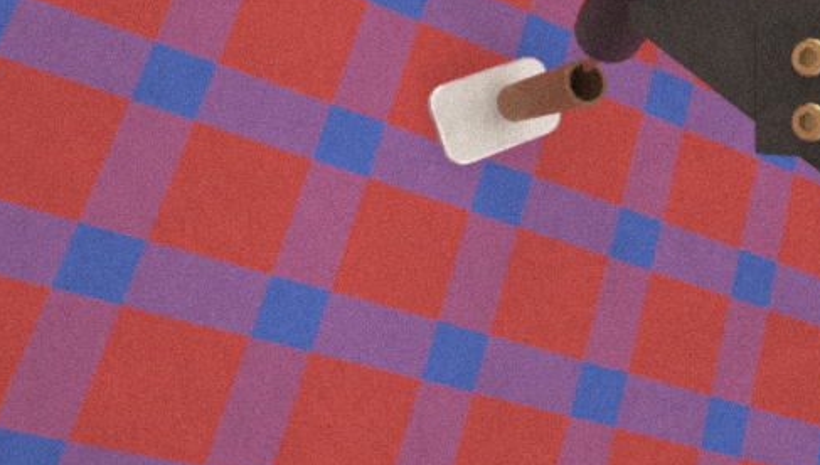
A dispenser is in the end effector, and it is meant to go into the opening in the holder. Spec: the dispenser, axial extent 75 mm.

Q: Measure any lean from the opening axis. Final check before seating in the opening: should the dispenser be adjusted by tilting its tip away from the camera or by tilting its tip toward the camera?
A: It should be adjusted by tilting its tip 15° toward the camera.
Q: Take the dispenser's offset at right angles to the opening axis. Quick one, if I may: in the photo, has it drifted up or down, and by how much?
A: Up, 4 mm
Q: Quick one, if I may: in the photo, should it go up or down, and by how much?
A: Down, 4 mm
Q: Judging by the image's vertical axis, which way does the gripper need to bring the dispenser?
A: Down
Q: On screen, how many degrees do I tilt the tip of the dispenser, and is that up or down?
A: 14°, up
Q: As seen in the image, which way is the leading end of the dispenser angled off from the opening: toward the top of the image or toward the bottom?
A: bottom
